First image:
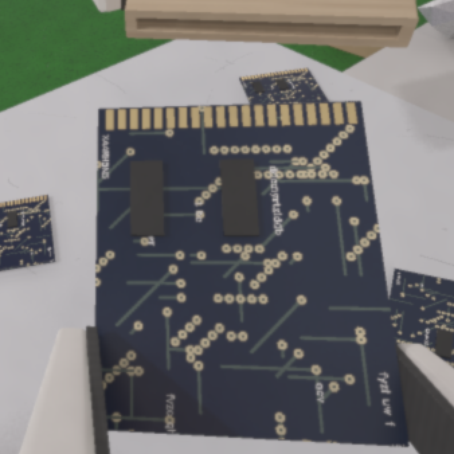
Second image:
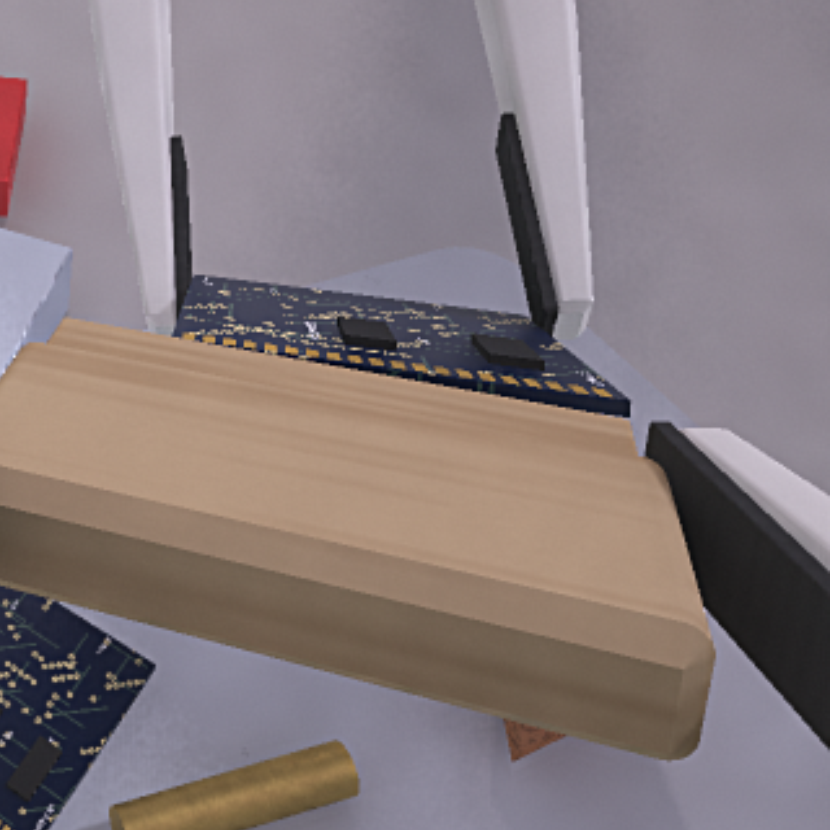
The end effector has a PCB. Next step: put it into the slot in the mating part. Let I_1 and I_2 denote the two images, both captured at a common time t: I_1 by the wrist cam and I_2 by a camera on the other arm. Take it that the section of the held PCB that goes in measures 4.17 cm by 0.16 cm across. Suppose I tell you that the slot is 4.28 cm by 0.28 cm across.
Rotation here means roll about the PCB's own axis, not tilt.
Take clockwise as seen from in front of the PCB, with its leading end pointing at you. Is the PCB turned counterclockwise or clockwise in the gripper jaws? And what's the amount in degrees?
clockwise, 10°
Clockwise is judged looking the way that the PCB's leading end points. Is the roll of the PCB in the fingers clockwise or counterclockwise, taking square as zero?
counterclockwise
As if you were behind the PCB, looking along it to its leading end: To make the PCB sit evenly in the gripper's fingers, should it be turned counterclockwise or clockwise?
clockwise
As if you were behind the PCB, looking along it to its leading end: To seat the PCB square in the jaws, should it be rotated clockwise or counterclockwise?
clockwise
